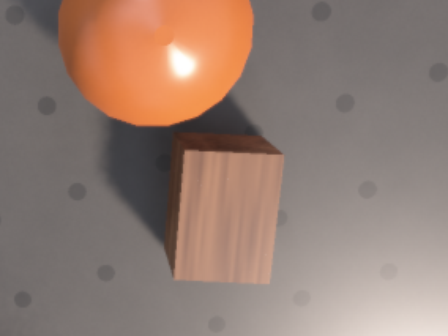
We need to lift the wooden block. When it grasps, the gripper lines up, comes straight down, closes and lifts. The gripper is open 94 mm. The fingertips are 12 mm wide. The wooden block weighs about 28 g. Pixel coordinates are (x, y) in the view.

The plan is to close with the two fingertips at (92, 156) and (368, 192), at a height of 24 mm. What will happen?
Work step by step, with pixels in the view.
Way in: clear.
The fingers overlap it by 10 mm from their tips.
Width at the pads: 32 mm
Once gripped, the pads press on it head-on.
Weight: about 28 g
Center of mass: (219, 205), 13 mm horizontally from the middle of where it's gripped
The pads can hold that.
Answer: It's held firmly, and lifts cleanly.
